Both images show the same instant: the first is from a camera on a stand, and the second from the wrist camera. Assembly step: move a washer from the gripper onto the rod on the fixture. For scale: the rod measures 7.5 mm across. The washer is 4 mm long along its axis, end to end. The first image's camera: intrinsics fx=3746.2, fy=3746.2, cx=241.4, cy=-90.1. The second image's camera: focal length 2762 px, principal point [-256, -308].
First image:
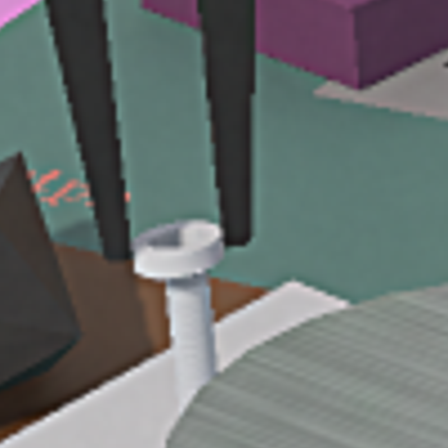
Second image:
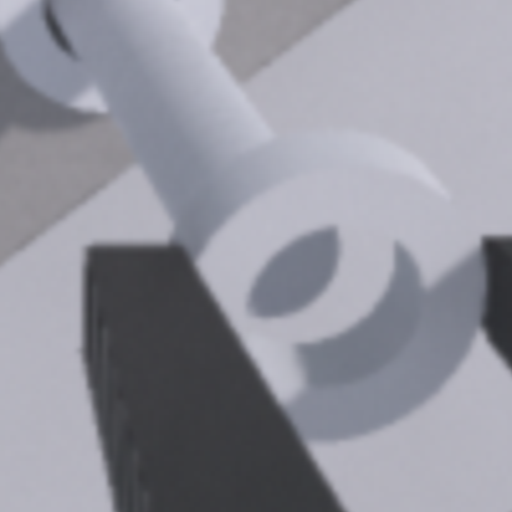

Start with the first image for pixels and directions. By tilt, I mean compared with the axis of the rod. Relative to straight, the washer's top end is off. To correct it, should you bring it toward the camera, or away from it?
toward
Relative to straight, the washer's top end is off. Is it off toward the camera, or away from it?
away
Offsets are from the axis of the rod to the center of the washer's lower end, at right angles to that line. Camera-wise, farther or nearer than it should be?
Nearer
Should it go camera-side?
No.
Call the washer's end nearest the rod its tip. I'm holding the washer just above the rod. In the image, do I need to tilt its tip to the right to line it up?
No
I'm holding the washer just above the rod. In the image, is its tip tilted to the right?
Yes
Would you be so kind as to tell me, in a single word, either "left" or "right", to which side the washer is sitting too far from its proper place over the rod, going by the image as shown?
left
